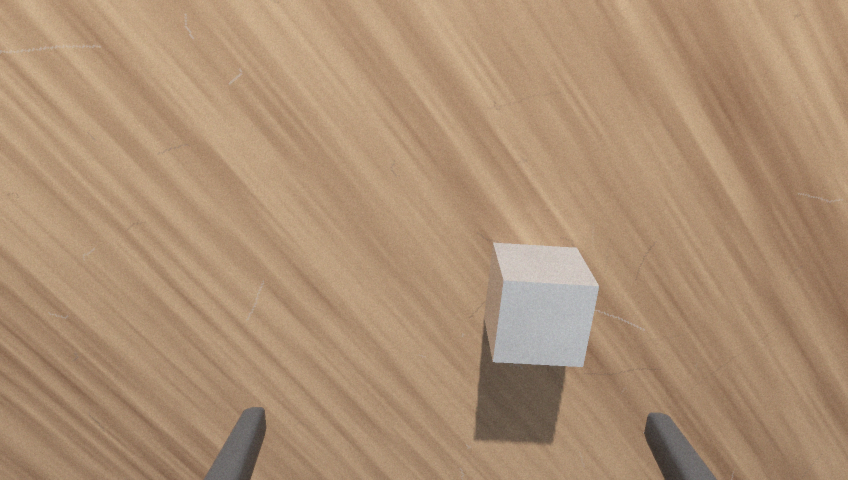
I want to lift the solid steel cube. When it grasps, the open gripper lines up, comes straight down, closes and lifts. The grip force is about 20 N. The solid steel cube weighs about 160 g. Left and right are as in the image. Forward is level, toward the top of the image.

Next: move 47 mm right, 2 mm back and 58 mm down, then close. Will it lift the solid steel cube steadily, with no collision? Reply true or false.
true

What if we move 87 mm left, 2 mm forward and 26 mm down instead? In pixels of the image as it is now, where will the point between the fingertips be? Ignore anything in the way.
(104, 349)

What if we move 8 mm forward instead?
(457, 389)

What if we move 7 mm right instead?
(489, 421)
